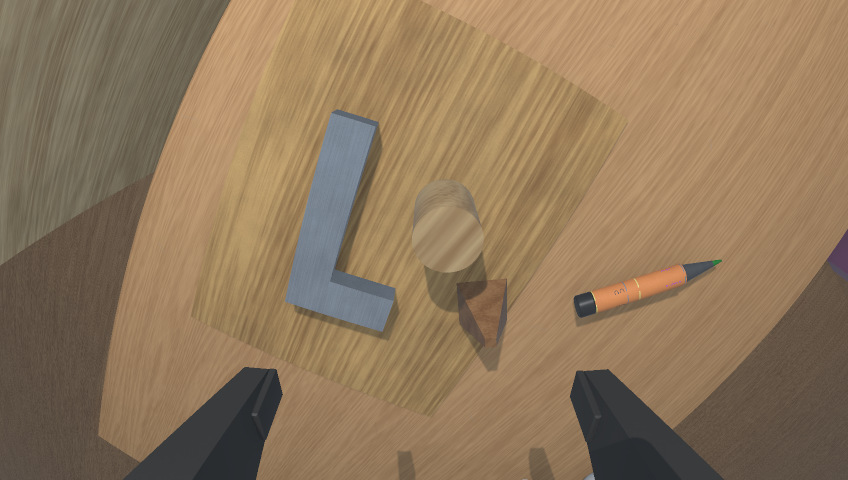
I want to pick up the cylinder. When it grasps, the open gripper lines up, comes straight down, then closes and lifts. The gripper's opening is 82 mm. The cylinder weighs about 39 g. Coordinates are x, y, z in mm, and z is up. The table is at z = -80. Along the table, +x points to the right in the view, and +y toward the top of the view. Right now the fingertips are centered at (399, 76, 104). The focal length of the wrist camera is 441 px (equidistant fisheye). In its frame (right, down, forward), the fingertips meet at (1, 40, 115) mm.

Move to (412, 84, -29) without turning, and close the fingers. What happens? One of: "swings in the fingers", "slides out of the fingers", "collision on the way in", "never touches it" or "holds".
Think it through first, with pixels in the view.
Open fingertips: (374, 199) and (527, 200)
Their height above the table: 51 mm
Way in: clear.
The fingers overlap it by 2 mm from their tips.
They meet a corner or a slope.
That's too steep for friction to hold.
Answer: slides out of the fingers
